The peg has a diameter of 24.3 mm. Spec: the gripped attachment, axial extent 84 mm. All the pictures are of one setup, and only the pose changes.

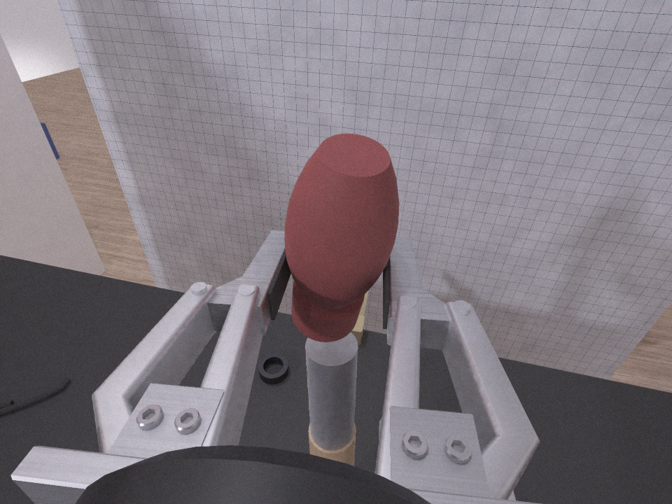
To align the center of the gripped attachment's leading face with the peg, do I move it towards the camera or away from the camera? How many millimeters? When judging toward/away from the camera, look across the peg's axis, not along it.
towards, 5 mm
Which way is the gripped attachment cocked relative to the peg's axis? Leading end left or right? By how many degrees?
left, 6 degrees

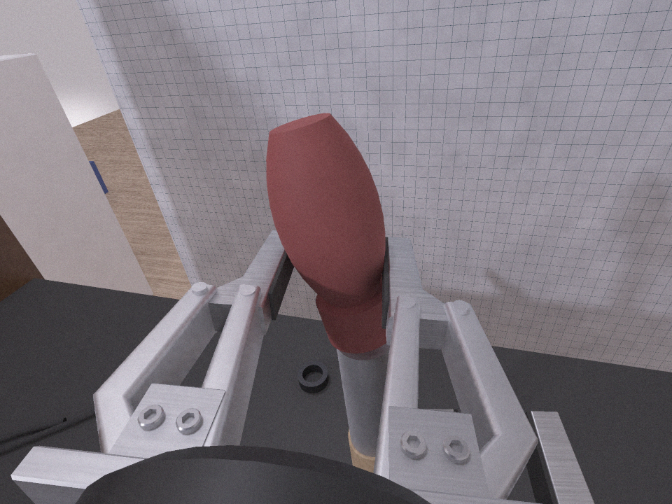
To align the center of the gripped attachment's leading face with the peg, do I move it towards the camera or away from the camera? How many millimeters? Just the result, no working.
0 mm
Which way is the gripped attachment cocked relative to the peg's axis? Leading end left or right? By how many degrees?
right, 9 degrees

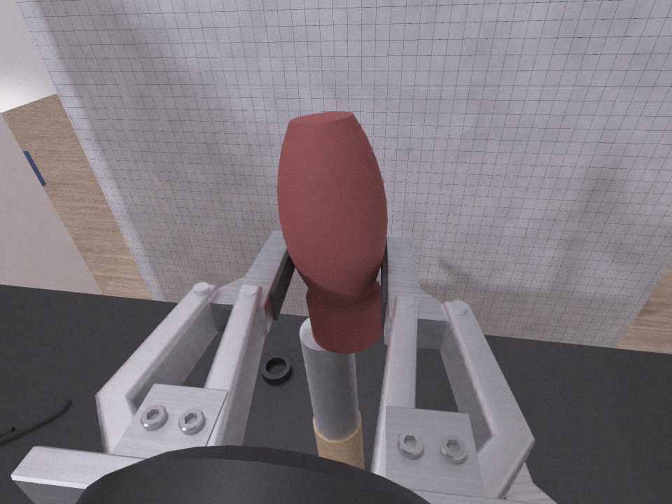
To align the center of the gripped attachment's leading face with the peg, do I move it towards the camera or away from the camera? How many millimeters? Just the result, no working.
away, 10 mm
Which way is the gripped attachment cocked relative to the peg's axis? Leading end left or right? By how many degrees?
right, 2 degrees

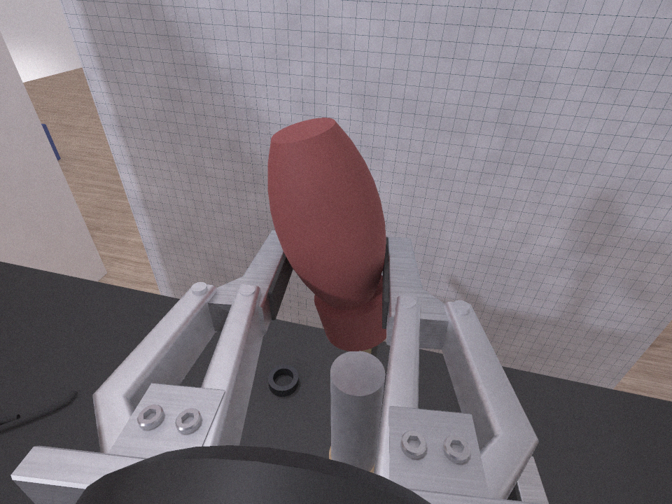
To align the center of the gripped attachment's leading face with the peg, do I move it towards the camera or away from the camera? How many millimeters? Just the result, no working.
towards, 7 mm
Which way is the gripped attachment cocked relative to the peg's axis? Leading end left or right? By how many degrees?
right, 13 degrees

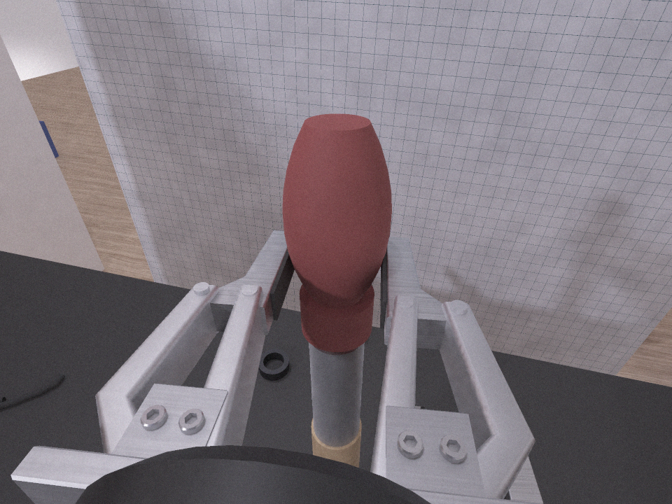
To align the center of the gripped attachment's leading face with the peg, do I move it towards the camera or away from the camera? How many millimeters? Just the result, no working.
0 mm
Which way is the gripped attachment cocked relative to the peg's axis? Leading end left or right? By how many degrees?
0 degrees

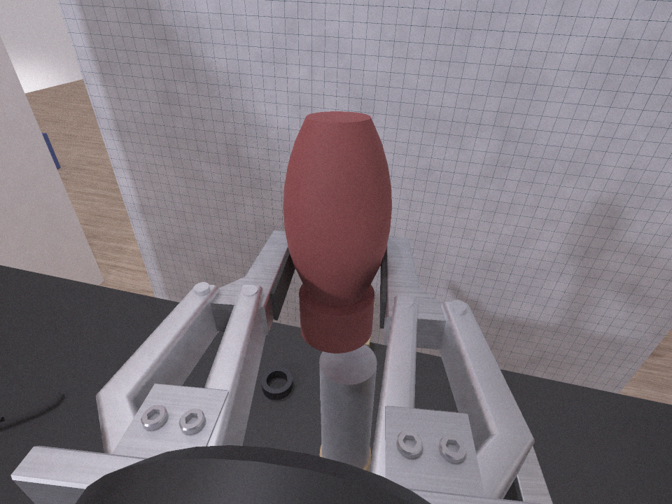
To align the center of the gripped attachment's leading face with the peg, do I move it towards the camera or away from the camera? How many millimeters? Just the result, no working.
towards, 6 mm
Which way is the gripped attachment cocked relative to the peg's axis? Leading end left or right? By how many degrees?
0 degrees

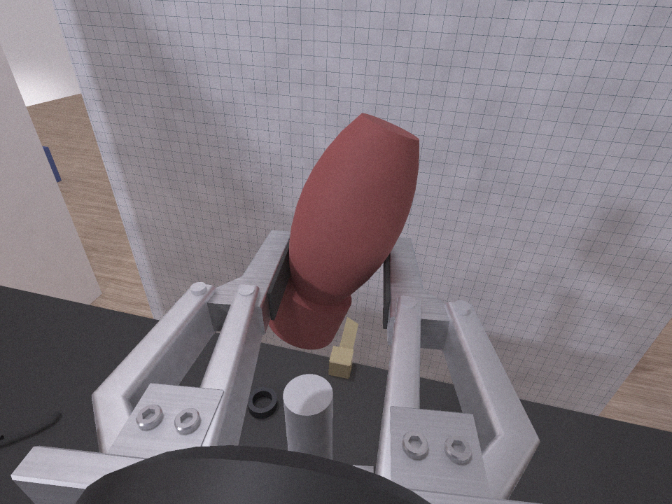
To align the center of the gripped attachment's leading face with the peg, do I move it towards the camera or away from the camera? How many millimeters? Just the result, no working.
away, 4 mm
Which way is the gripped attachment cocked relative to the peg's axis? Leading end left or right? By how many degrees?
left, 22 degrees

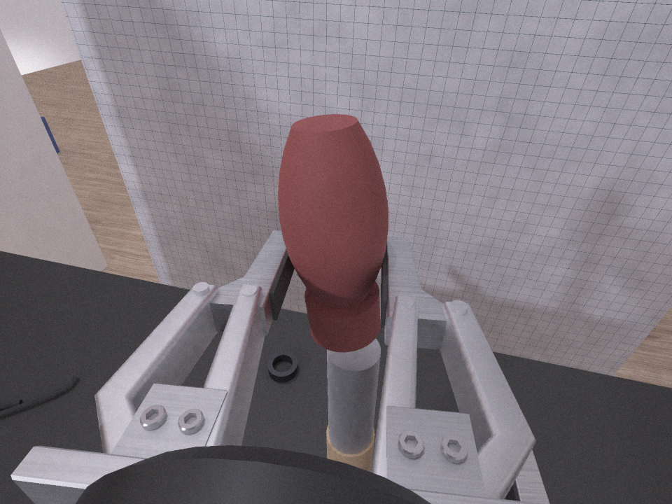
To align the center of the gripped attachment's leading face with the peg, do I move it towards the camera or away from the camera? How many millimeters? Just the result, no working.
away, 1 mm
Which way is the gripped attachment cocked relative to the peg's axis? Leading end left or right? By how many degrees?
right, 5 degrees
